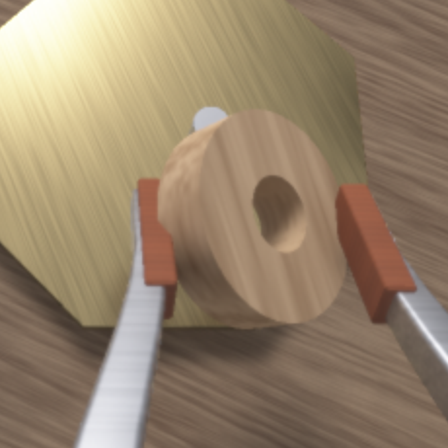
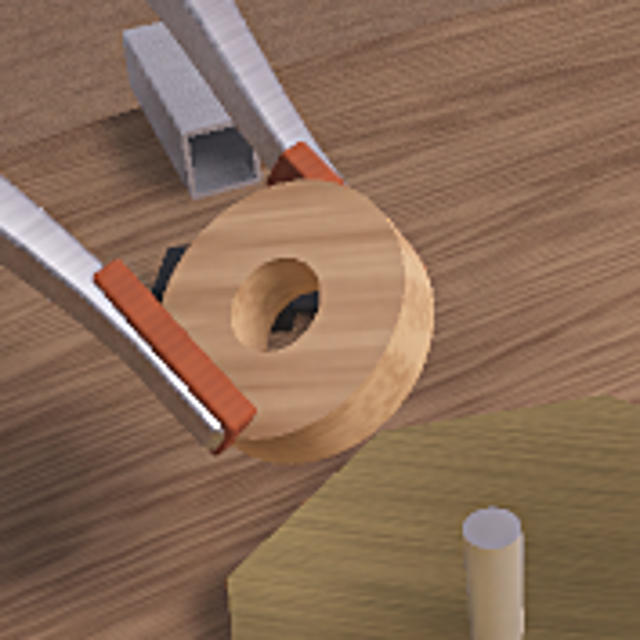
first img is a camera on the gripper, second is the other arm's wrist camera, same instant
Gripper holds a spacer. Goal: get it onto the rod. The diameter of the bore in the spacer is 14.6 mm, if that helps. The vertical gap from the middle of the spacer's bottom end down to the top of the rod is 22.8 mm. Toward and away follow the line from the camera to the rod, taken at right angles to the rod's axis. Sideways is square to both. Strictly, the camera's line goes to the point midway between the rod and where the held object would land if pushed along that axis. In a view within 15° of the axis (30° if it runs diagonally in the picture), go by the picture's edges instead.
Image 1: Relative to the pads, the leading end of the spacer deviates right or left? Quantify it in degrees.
34 deg left
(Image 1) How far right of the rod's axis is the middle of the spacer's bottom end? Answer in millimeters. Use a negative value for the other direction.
15.2
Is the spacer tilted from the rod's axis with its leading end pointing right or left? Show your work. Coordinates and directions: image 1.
Leading end at [235, 226]
10 mm back along its center line: [274, 214]
If it were straight, that would be at [247, 211]
The difference has a component of 26.8 px right
At about 5.53 px/mm, that's 26.8 / 5.53 = 4.8 mm
Its upper end leans asin(4.8 / 10) = 29° that way, so its leading end points left
Answer: left
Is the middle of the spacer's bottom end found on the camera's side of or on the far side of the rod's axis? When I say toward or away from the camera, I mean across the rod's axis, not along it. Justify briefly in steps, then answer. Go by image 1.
Image 1: leading end at [235, 226], rod at [211, 123]
Image 2: leading end at [310, 335], rod at [492, 528]
Let g be the gap along the axis, d the offset away from image 1's camera, and s the offset to the right in image 1
s ≈ 15.2 mm
In image 1 it looks -16.6 mm out along the axis: 0.44 g + 0.89 d - 0.09 s = -16.6
In image 2 it looks 29.3 mm out along the axis: 0.71 g - 0.63 d - 0.31 s = 29.3
Solving: g = 22.7 mm, d = -28.4 mm
Answer: camera's side
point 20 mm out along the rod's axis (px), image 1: [228, 84]
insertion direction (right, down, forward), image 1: [-0.03, 0.27, 0.96]
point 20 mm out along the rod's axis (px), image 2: [487, 425]
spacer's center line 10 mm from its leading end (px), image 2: [279, 307]
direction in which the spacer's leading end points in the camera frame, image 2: [0.26, 0.40, 0.88]
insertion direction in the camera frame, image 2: [-0.02, 0.81, 0.59]
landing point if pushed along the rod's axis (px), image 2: [326, 451]
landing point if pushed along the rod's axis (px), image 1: [214, 253]
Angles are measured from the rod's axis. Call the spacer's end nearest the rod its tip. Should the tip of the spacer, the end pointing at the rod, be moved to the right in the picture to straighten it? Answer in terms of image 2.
No
